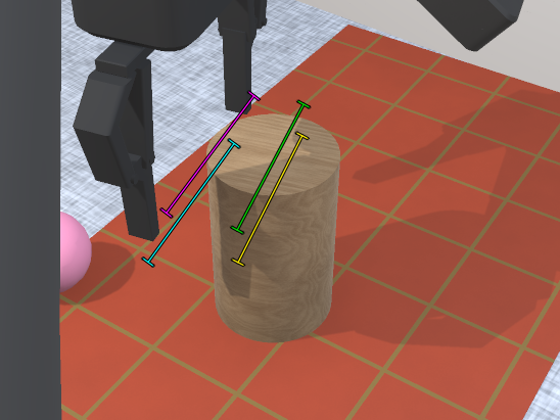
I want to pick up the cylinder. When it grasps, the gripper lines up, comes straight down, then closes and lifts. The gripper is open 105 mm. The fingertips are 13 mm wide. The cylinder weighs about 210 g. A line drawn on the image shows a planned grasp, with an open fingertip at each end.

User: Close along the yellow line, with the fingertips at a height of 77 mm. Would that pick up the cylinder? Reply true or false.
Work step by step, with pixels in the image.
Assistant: Open fingertips: (238, 262) and (302, 135)
Way in: clear.
The fingers overlap it by 27 mm from their tips.
Width at the pads: 65 mm
Once gripped, the pads press on it head-on.
Weight: about 210 g
Center of mass: (273, 230), 0 mm horizontally from the middle of where it's gripped
The pads can hold that.
Answer: true
